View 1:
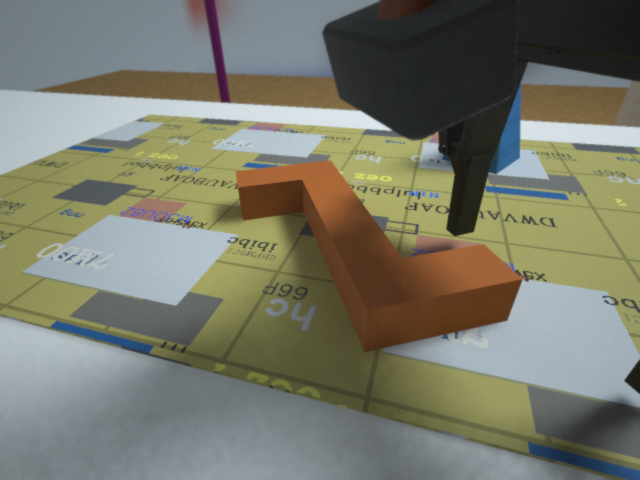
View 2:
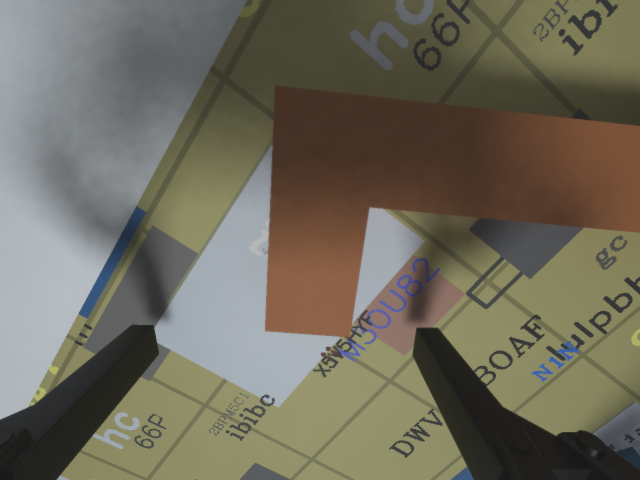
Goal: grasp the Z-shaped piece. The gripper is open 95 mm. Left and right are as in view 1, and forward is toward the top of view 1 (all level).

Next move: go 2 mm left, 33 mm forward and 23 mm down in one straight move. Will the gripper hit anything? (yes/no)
yes
